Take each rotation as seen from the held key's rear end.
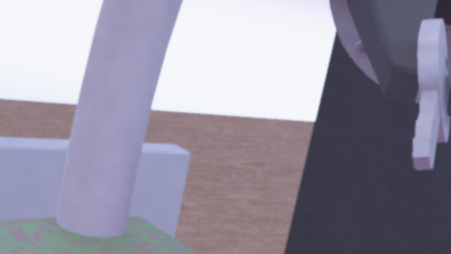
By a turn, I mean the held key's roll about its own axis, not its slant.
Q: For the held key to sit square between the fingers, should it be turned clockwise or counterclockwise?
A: Counterclockwise
